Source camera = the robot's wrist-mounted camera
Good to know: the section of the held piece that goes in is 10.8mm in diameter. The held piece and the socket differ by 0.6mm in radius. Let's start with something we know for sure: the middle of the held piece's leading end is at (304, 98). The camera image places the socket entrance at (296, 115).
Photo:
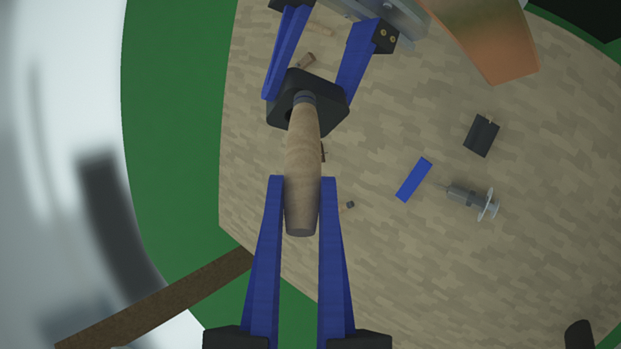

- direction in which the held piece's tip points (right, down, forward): [0.03, -0.86, 0.50]
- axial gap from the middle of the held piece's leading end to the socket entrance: 0.8 mm
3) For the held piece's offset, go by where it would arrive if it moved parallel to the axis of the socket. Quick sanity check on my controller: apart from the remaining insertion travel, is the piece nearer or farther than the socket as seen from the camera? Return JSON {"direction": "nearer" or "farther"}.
{"direction": "nearer"}
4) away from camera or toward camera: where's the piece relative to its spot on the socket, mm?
toward camera, 13.2 mm
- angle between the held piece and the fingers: 0 degrees
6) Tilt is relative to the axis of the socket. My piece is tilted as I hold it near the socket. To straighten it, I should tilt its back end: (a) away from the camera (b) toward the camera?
a
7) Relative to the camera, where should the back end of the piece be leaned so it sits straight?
Away from the camera
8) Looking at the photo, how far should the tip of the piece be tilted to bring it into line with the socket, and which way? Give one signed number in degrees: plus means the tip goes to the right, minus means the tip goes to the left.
-6°
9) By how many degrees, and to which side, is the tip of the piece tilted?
6° to the right
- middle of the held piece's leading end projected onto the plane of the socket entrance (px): (304, 97)
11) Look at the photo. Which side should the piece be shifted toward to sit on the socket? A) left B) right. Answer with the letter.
A
